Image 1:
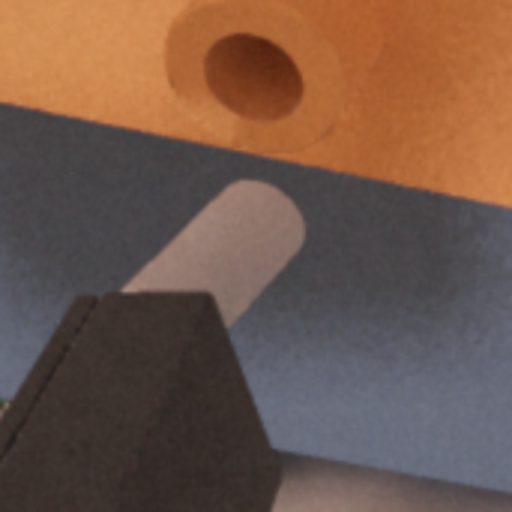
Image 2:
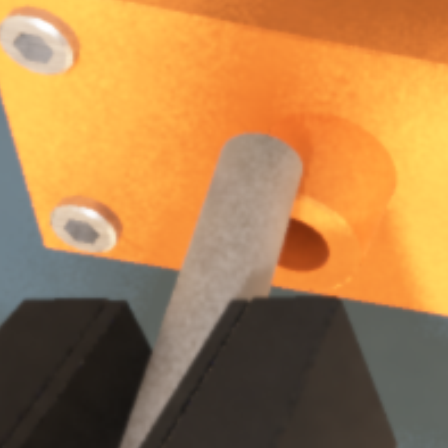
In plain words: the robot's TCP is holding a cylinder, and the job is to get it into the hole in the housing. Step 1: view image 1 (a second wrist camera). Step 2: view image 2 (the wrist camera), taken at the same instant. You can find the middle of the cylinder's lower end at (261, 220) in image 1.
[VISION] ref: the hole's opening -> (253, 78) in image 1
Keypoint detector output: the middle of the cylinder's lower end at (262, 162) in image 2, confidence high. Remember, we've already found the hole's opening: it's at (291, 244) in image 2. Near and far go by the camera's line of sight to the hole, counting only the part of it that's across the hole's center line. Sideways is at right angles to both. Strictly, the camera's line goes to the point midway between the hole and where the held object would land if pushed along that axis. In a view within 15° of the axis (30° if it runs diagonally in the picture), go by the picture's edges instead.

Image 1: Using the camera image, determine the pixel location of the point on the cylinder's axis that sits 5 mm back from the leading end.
(228, 255)
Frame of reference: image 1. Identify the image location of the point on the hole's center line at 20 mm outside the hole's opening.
(143, 233)
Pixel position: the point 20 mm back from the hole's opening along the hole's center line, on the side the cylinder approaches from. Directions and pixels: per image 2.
(210, 403)
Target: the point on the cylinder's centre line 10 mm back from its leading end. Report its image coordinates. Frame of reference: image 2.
(237, 241)
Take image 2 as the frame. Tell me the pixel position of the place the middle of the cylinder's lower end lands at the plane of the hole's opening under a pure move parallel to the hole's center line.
(267, 152)
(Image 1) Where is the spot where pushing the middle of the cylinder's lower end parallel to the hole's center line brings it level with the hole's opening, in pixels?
(268, 209)
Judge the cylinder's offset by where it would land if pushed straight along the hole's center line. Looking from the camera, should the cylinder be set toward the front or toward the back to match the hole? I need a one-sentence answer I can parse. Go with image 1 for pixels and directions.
It should be set toward the front.
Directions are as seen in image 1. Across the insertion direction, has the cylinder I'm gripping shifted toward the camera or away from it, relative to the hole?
It has shifted away from the camera.
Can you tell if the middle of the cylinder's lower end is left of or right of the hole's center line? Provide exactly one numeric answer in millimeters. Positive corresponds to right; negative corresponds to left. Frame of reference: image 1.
5.6
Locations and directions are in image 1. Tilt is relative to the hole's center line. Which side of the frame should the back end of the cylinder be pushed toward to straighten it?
Right
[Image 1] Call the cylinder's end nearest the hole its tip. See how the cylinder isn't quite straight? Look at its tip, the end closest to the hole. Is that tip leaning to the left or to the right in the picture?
Right
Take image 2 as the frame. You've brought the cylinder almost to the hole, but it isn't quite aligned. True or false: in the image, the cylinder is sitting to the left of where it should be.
True
